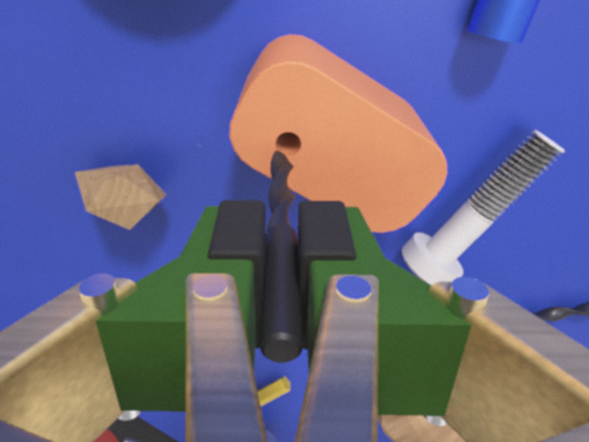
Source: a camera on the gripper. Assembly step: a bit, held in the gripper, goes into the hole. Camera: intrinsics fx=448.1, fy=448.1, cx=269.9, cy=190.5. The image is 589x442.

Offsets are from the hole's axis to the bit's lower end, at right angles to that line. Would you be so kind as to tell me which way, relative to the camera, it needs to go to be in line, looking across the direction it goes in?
Toward the camera

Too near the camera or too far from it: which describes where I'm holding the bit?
Too far from it.

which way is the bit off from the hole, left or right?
left

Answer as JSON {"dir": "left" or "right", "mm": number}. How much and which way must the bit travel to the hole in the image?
{"dir": "right", "mm": 1.5}

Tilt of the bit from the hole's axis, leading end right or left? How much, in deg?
Left, 2°
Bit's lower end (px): (282, 159)
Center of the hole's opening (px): (288, 144)
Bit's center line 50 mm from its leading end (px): (281, 286)
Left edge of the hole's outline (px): (275, 143)
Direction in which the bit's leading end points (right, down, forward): [0.02, -0.50, 0.87]
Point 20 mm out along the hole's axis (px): (286, 177)
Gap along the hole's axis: 7.2 mm
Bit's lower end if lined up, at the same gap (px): (287, 154)
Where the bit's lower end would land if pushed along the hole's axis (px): (282, 148)
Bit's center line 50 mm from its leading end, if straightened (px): (273, 284)
